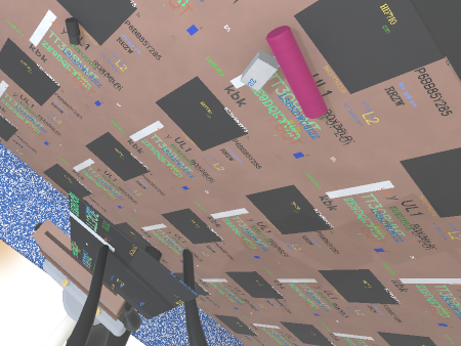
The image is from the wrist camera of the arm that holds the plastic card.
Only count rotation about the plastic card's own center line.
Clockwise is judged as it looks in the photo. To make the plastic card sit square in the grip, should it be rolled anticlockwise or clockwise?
Anticlockwise
